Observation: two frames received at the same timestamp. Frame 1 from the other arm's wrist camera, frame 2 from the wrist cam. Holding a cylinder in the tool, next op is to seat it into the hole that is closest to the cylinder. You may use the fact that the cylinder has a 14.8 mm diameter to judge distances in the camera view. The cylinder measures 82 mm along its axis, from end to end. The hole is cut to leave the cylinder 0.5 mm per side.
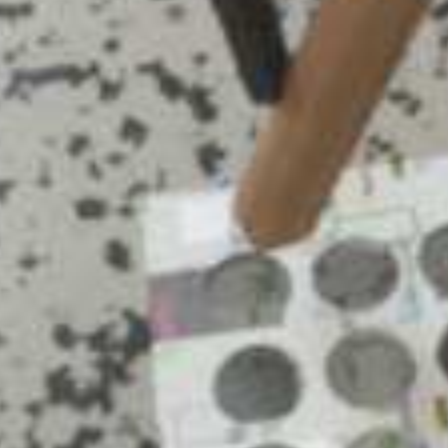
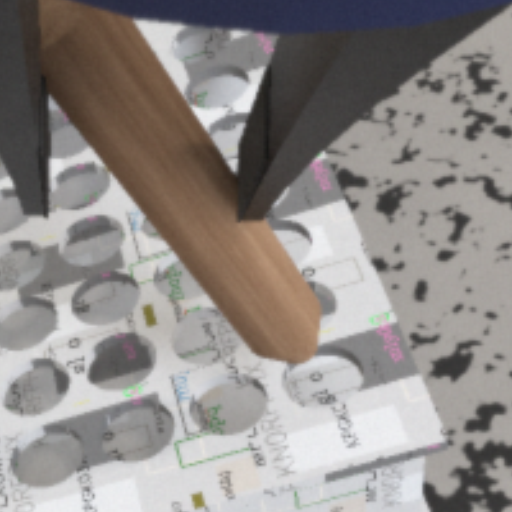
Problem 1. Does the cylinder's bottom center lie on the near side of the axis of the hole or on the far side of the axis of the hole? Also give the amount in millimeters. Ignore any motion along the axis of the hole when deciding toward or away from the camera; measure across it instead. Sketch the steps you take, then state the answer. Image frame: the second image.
The second image: bottom at [302, 350], hole at [322, 376]
The first image: bottom at [261, 237], hole at [247, 289]
Let g be the gap along the axis, d the offset away from the second image's camera, and s the offset to the right in the second image
s ≈ -3.4 mm
In the second image it looks 5.2 mm out along the axis: 0.64 g + 0.77 d + 0.01 s = 5.2
In the first image it looks 8.1 mm out along the axis: 0.53 g - 0.82 d + 0.23 s = 8.1
Solving: g = 11.9 mm, d = -3.1 mm
Answer: 3.1 mm to the near side

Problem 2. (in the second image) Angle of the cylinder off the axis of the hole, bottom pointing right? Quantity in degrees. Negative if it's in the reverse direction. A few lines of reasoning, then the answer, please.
Bottom at [302, 350]
50 mm back along its center line: [171, 170]
If it were straight, that would be at [282, 125]
The difference has a component of 115.1 px left
At about 6.73 px/mm, that's 115.1 / 6.73 = 17.1 mm
Its upper end leans asin(17.1 / 50) = 20° that way, so its bottom points right
Answer: 20

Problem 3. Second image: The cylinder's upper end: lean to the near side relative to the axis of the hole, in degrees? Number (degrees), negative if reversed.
2
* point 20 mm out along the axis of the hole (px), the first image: [235, 226]
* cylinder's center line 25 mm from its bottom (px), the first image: [301, 154]
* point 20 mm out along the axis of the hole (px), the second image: [317, 306]
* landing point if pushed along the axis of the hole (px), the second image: [306, 391]
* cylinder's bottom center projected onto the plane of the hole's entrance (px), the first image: [268, 275]
